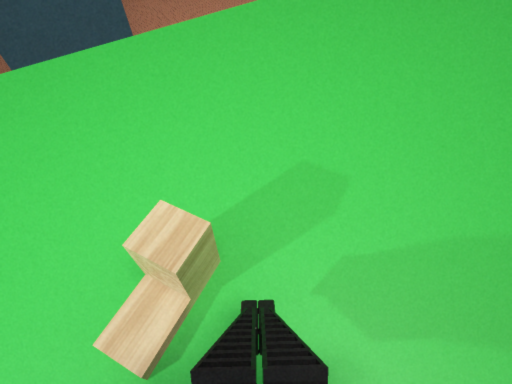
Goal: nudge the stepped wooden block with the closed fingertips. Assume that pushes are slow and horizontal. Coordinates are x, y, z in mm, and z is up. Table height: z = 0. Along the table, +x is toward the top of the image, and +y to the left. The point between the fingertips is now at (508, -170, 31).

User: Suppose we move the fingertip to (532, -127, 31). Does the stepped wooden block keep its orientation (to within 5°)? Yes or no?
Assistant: Yes
